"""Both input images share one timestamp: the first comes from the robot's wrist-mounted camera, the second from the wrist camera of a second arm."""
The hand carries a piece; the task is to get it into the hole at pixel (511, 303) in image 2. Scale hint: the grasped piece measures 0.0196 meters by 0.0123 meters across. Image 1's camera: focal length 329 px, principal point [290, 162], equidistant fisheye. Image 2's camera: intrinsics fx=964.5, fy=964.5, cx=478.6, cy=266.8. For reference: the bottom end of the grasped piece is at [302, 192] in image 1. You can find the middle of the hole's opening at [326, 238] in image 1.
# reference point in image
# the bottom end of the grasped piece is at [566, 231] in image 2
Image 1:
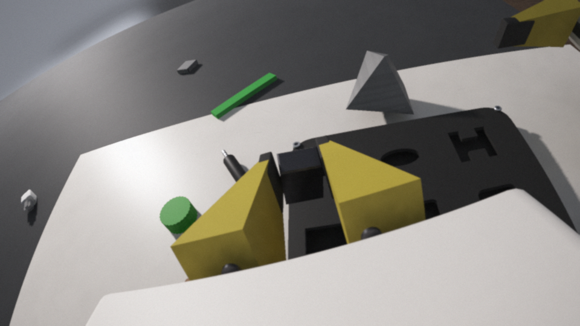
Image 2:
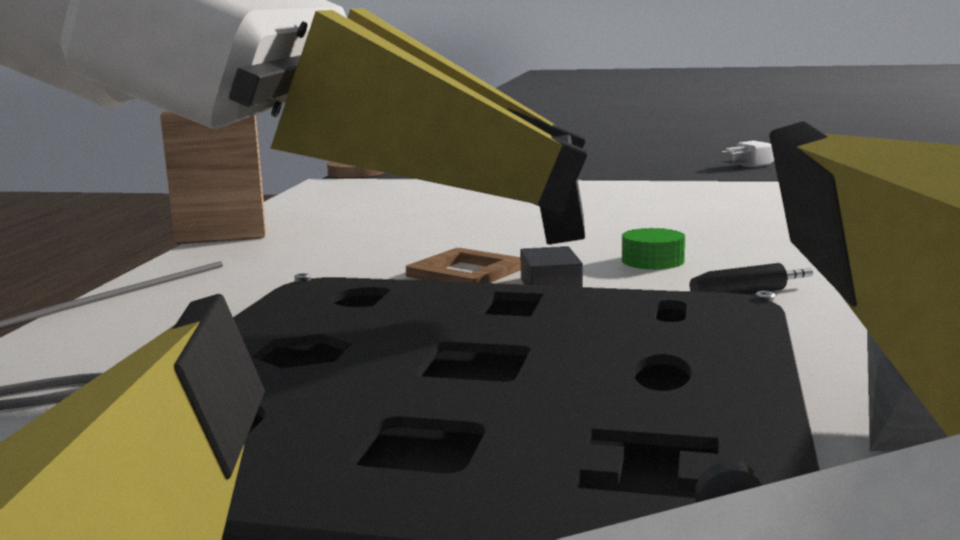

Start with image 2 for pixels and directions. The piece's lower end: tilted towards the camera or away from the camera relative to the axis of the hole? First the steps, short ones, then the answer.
Lower end at [566, 231]
10 mm back along its center line: [560, 202]
If it were straight, that would be at [565, 200]
The difference has a component of 0.9 px towards the camera
At about 0.65 px/mm, that's 0.9 / 0.65 = 1.4 mm
Its rear end leans asin(1.4 / 10) = 8° that way, so its lower end points away from the camera
Answer: away

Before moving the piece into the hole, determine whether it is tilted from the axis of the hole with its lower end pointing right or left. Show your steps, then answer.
Lower end at [566, 231]
10 mm back along its center line: [560, 202]
If it were straight, that would be at [565, 200]
The difference has a component of 5.2 px left
At about 3.19 px/mm, that's 5.2 / 3.19 = 1.6 mm
Its rear end leans asin(1.6 / 10) = 9° that way, so its lower end points right
Answer: right

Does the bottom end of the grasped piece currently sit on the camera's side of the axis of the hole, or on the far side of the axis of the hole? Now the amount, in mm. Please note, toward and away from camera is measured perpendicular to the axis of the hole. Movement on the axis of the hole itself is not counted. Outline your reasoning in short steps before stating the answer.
Image 2: lower end at [566, 231], hole at [511, 303]
Image 1: lower end at [302, 192], hole at [326, 238]
Let g be the gap along the axis, d the offset away from image 2's camera, and s the offset to the right in image 2
s ≈ 17.5 mm
In image 2 it looks 22.6 mm out along the axis: 0.95 g + 0.3 d - 0.01 s = 22.6
In image 1 it looks -4.0 mm across the axis (right is positive): -1.0 d + 0.05 s = -4.0
Solving: g = 22.4 mm, d = 4.9 mm
Answer: far side, 4.9 mm

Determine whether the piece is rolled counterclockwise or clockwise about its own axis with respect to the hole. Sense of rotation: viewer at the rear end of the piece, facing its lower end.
counterclockwise
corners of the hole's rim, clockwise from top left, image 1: [304, 228], [347, 222], [350, 248], [305, 254]
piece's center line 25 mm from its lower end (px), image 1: [299, 163]
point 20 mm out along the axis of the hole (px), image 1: [319, 217]
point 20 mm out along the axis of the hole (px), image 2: [510, 243]
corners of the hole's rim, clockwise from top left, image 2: [494, 291], [544, 293], [531, 316], [477, 314]
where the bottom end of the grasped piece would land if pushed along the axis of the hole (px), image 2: [566, 298]
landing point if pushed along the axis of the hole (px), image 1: [311, 215]

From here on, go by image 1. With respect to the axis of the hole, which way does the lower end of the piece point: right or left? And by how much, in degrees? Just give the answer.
left, 8 deg

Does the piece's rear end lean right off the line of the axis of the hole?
yes

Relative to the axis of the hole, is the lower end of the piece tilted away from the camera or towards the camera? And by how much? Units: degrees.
away, 10 deg

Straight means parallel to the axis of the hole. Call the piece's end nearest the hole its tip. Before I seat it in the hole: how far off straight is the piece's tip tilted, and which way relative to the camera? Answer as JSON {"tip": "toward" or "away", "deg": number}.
{"tip": "away", "deg": 10}
